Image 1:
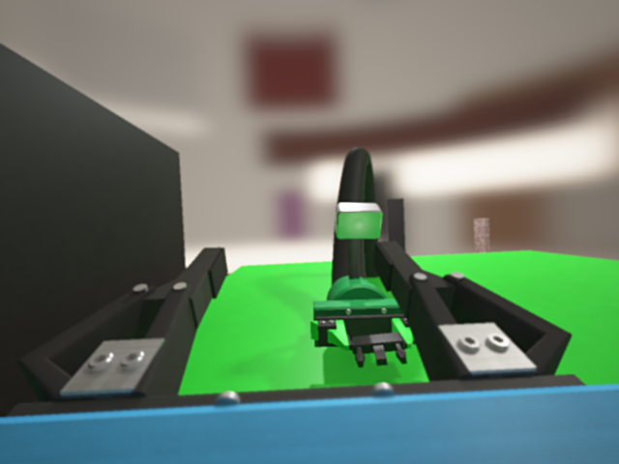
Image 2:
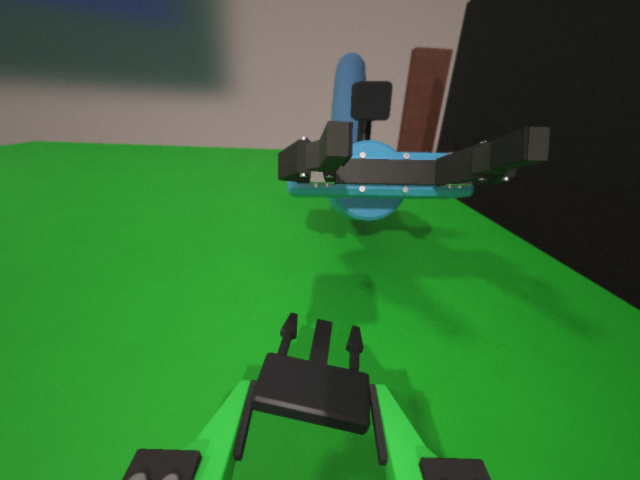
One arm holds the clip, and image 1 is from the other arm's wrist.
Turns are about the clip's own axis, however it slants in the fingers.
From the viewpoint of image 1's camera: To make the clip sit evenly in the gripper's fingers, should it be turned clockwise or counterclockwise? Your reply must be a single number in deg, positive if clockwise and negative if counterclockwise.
+6
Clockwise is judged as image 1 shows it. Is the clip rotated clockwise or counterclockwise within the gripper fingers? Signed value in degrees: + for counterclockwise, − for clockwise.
+6
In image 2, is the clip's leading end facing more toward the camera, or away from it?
away
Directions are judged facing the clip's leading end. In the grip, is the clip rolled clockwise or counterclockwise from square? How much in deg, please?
6° counterclockwise
